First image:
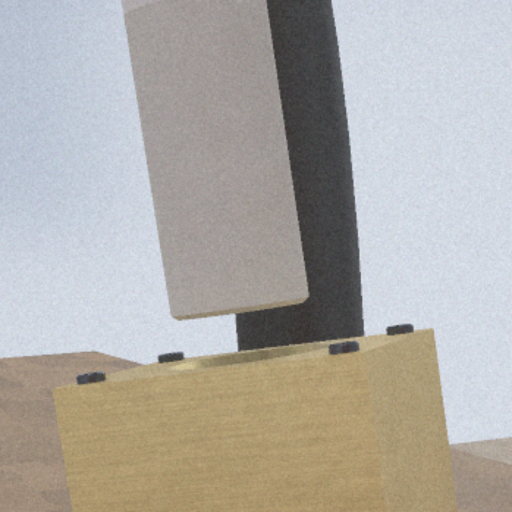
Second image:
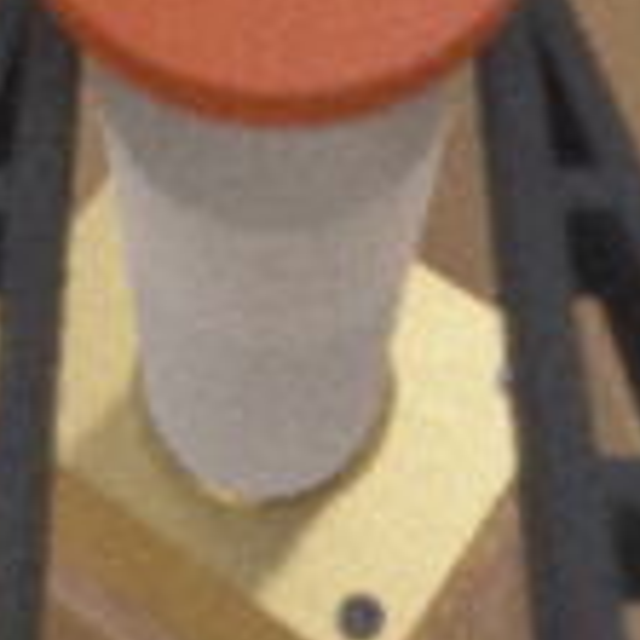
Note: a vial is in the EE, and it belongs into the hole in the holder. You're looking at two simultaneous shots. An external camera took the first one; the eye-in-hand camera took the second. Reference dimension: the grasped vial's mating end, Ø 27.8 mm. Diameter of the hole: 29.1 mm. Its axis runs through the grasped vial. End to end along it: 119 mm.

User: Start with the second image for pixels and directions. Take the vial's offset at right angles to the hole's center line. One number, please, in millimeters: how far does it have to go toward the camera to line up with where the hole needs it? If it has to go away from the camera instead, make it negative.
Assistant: -2.2 mm
